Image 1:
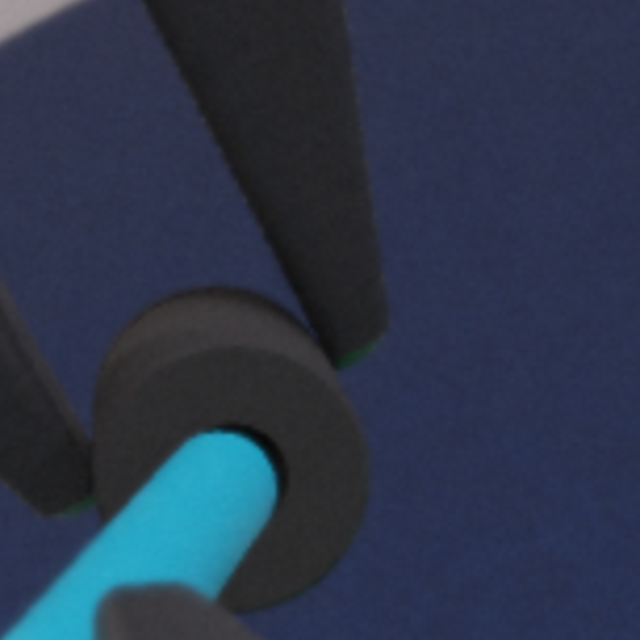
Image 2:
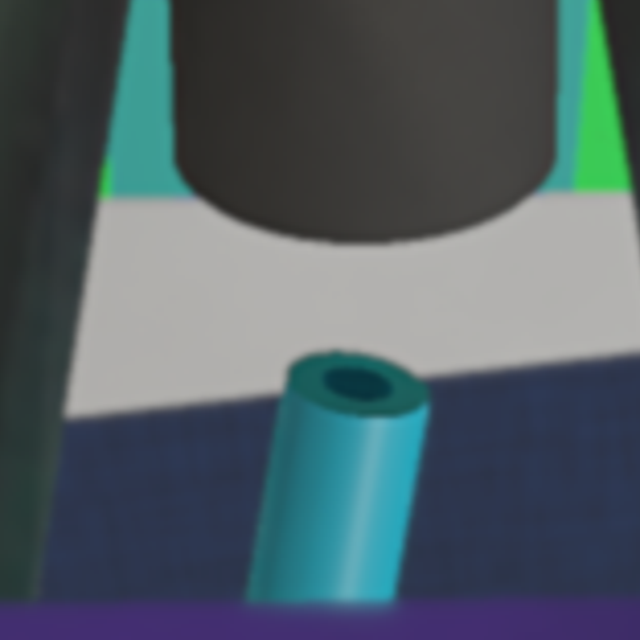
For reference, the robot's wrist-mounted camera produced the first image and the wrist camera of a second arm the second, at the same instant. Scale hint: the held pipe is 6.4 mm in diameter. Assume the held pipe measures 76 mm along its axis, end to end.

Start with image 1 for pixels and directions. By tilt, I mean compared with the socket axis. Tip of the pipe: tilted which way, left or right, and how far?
11° to the right
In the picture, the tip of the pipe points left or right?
right
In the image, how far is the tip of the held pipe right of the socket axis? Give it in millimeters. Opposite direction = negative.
-1.3
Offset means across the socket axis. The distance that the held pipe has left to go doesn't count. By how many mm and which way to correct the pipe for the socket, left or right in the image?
1.3 mm right
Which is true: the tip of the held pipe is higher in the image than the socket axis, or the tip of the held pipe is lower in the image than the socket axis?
higher
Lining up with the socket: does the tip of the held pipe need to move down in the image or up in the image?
down
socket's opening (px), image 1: [232, 479]
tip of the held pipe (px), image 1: [219, 489]
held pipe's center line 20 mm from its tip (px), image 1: [160, 563]
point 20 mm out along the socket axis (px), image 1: [250, 549]
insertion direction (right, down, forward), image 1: [0.03, -0.30, 0.95]
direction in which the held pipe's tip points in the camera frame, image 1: [0.22, -0.29, 0.93]
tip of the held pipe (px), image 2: [357, 383]
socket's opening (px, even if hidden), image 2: [365, 155]
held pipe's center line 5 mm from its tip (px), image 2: [339, 484]
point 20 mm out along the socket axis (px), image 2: [368, 545]
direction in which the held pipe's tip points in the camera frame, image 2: [0.16, -0.96, -0.24]
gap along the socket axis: 10.3 mm
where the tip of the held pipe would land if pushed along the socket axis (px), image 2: [355, 175]
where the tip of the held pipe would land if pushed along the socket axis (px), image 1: [211, 456]
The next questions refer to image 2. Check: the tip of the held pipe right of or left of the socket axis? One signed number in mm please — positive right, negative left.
-0.4
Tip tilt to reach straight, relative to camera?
5° toward the camera.
